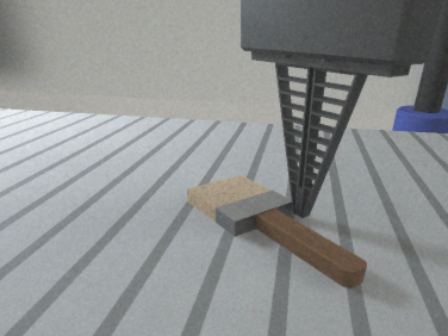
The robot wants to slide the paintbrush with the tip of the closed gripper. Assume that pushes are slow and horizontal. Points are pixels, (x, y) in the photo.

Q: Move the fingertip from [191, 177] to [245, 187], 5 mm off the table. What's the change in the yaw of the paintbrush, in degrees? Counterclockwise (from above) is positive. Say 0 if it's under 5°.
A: -10
